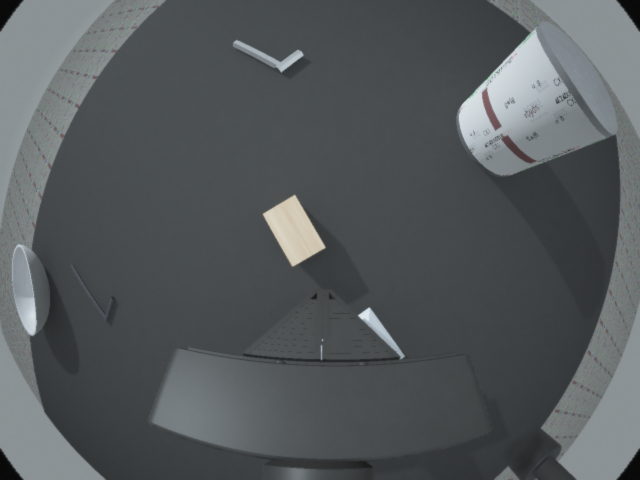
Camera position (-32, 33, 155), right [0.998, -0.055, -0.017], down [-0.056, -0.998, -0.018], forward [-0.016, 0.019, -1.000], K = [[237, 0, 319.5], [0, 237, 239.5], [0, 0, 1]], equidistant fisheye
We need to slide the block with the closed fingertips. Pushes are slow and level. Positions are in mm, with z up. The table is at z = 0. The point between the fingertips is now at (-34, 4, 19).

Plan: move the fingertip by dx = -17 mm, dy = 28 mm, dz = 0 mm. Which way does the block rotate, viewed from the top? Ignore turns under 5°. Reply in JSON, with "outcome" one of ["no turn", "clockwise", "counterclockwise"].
{"outcome": "clockwise"}
